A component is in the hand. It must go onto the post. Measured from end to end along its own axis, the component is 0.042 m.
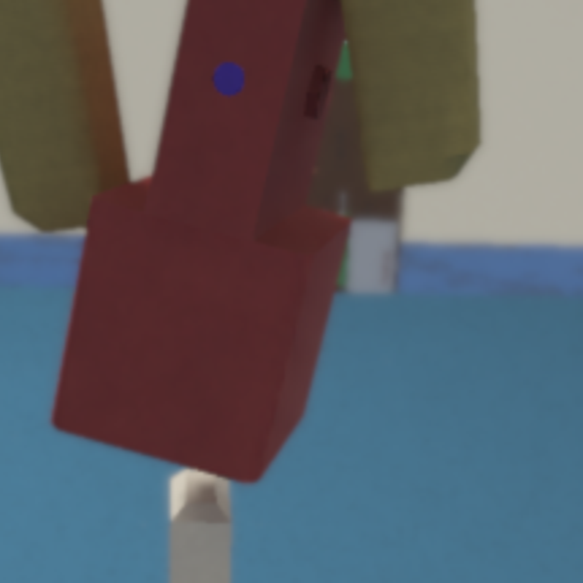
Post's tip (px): [200, 485]
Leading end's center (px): [185, 421]
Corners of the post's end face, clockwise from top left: [185, 469], [214, 470], [216, 502], [185, 502]
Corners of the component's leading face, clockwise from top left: [44, 429], [126, 365], [306, 415], [256, 489]
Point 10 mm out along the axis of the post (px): [204, 355]
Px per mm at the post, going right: 13.5
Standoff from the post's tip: 0.63 cm
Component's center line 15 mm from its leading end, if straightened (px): [189, 206]
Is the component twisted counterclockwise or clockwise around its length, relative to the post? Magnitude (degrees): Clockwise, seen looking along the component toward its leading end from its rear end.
14° clockwise
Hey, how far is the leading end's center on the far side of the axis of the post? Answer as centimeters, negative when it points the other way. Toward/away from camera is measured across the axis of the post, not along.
-0.42
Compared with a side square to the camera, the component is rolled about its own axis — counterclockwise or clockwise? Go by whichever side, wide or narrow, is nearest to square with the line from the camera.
Clockwise
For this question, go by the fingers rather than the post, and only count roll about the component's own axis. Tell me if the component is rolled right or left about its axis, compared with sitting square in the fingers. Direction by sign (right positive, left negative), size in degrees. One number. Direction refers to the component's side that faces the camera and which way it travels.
3
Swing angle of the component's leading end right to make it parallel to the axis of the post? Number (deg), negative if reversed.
11
